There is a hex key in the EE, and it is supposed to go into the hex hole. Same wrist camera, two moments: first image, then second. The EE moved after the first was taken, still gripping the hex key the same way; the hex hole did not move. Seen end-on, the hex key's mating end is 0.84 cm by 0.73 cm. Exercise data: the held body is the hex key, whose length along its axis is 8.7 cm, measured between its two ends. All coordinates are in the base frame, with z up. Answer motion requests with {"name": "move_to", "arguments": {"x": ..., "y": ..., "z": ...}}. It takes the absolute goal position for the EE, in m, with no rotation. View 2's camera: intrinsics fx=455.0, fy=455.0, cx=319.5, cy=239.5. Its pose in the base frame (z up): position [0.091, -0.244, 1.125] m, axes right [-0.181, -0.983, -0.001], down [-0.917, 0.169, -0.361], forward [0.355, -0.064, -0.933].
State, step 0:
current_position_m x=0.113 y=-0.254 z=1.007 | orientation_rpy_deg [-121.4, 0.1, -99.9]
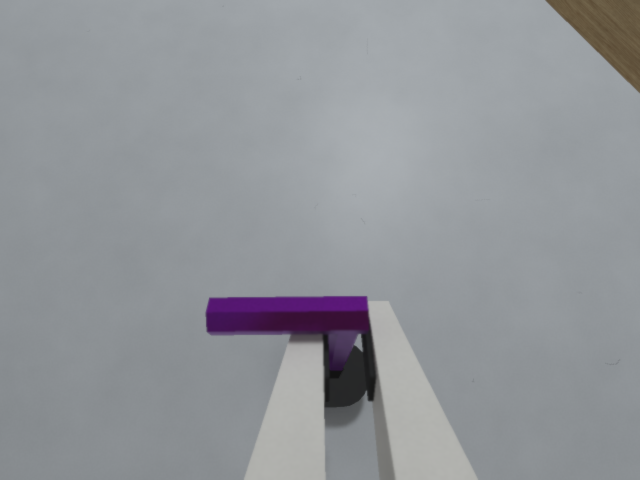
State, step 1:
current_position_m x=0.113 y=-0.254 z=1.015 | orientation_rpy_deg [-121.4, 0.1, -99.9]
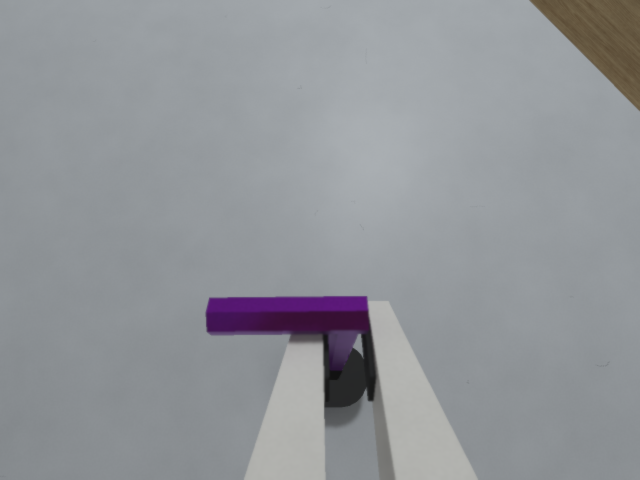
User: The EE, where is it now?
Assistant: x=0.113 y=-0.254 z=1.015
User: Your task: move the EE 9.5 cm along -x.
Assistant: {"name": "move_to", "arguments": {"x": 0.018, "y": -0.254, "z": 1.015}}
